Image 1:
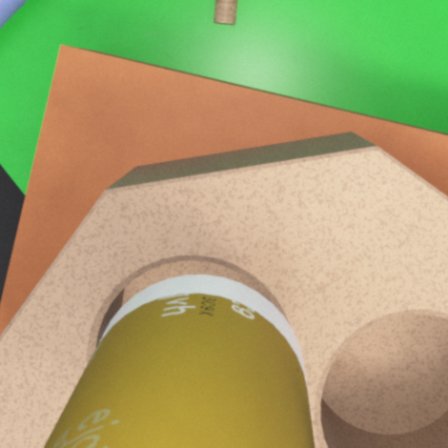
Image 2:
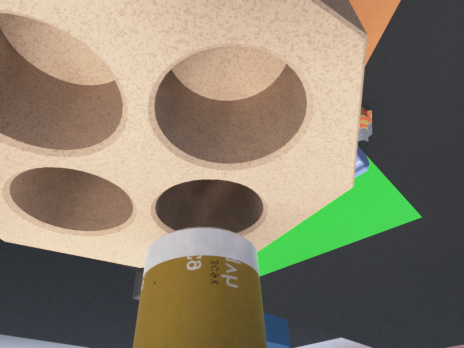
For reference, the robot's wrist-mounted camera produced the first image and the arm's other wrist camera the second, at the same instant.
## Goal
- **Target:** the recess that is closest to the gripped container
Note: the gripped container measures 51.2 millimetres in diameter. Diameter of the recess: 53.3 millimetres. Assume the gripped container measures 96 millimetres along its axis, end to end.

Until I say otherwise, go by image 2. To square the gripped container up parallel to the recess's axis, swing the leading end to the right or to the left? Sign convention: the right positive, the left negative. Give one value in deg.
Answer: 0.2

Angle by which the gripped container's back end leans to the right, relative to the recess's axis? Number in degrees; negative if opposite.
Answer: 0.2

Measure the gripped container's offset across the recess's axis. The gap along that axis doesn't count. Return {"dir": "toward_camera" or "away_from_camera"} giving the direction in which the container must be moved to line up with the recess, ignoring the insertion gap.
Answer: {"dir": "toward_camera"}

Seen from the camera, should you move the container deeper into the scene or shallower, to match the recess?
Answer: Shallower

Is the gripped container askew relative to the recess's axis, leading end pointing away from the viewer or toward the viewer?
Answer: away
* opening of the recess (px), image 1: [191, 360]
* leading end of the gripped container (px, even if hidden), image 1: [200, 373]
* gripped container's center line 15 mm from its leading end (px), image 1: [194, 405]
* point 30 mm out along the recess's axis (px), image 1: [179, 411]
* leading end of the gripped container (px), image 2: [202, 254]
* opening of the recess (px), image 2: [209, 214]
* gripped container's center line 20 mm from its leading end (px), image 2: [201, 296]
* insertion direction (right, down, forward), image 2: [-0.04, -0.78, 0.62]
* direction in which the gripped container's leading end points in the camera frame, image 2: [-0.05, -0.74, 0.67]
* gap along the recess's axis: 19.1 mm
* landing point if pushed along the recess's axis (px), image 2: [203, 219]
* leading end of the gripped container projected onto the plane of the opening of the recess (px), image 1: [205, 344]
